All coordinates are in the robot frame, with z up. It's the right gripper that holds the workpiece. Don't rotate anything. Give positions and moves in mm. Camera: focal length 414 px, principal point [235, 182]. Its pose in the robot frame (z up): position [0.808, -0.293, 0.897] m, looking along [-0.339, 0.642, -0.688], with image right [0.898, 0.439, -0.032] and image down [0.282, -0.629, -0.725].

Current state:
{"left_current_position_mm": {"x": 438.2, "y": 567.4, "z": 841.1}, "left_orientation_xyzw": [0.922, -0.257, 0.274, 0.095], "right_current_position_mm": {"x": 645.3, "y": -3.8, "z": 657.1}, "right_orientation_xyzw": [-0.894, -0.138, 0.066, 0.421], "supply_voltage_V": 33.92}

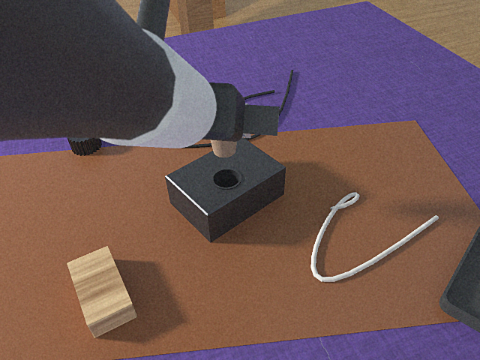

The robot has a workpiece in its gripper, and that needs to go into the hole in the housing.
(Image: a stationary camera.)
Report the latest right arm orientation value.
[-0.894, -0.138, 0.066, 0.421]
